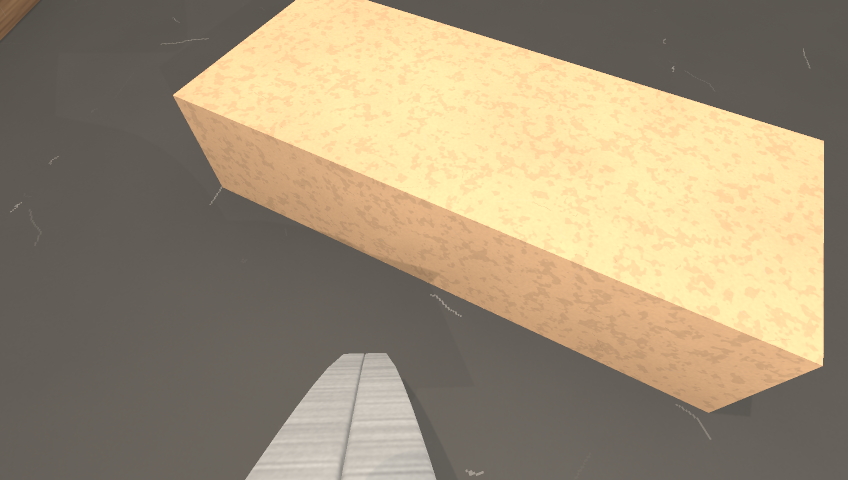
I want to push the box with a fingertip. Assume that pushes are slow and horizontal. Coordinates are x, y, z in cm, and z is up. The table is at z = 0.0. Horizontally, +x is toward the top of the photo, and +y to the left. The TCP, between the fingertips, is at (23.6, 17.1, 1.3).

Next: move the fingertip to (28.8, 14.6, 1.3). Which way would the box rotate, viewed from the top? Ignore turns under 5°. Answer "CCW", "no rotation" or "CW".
no rotation

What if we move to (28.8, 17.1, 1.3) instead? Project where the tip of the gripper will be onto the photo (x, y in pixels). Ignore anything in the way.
(378, 207)

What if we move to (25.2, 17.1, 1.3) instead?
(371, 315)
